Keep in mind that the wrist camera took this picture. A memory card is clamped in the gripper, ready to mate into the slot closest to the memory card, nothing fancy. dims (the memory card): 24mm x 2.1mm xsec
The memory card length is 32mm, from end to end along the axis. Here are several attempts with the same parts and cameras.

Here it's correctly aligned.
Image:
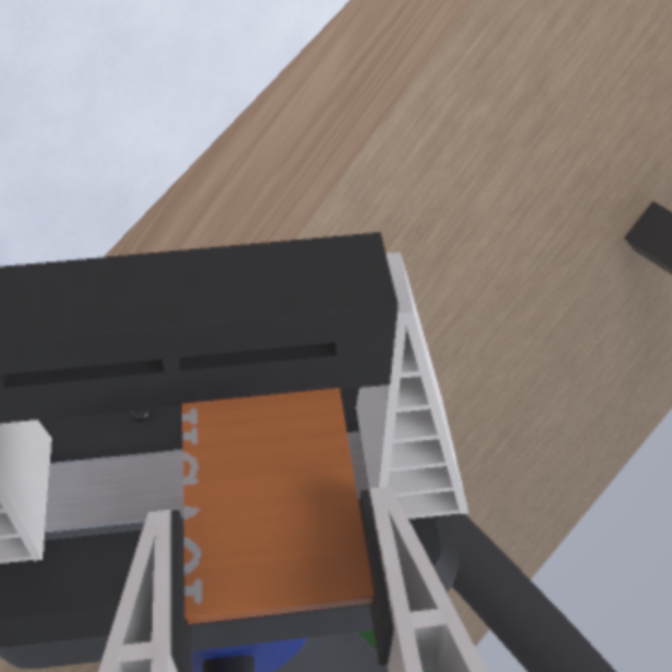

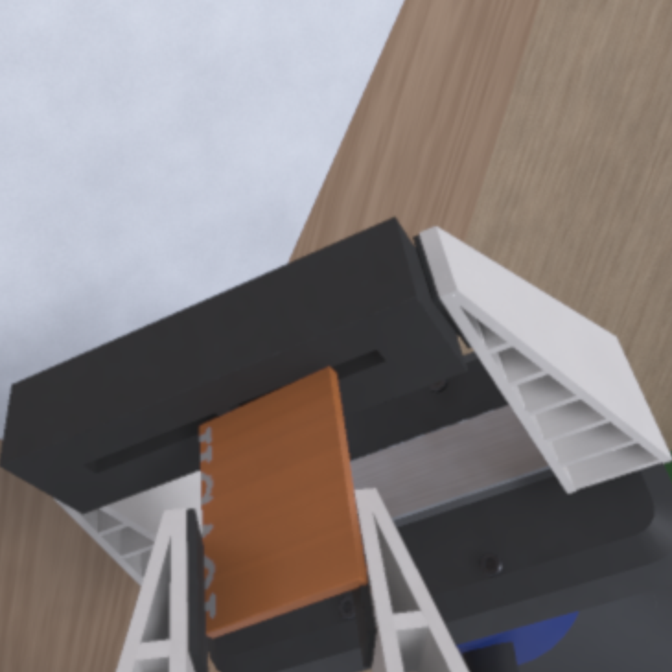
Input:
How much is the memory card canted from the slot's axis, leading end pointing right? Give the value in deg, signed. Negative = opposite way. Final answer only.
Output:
+1
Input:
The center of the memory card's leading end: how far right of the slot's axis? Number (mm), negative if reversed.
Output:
-6.2
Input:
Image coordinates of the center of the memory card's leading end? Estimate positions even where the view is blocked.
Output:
x=266, y=399
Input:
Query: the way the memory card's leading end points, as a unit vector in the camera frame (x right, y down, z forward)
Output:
[-0.09, -0.71, 0.70]
